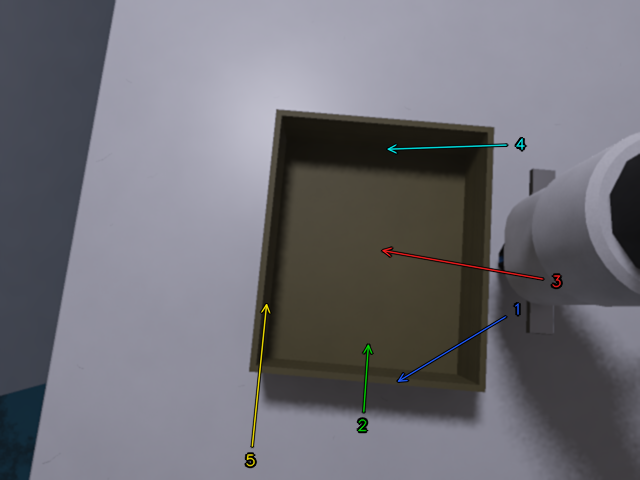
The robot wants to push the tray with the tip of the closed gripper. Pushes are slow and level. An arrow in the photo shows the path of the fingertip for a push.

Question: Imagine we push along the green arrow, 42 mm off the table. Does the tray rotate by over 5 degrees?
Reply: No
